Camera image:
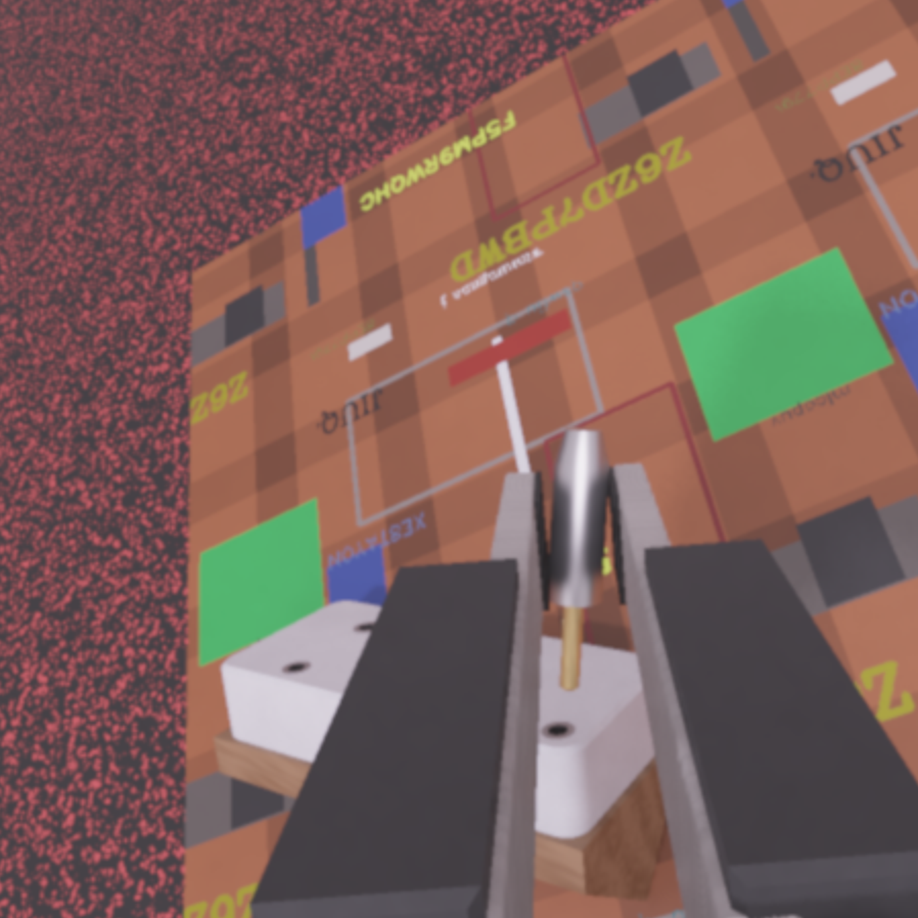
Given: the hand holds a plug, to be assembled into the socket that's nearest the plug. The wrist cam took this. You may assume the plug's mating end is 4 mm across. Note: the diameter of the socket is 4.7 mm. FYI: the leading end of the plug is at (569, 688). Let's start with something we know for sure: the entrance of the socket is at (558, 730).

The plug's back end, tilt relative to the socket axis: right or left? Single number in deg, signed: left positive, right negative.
-8
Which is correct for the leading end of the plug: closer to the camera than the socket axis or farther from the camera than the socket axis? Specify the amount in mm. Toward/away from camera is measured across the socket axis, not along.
25.9 mm closer
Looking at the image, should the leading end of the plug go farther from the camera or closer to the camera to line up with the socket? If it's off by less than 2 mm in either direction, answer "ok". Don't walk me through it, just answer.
farther
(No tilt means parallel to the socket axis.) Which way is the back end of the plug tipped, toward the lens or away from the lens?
Away from the lens
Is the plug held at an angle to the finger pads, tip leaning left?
yes
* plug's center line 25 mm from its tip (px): (576, 563)
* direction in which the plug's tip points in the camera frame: [-0.06, 0.99, 0.12]
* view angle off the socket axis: 60 degrees
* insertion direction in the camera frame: [0.07, 0.97, 0.23]
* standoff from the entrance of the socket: 23.4 mm
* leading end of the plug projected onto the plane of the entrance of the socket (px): (577, 795)
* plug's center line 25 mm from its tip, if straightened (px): (559, 568)
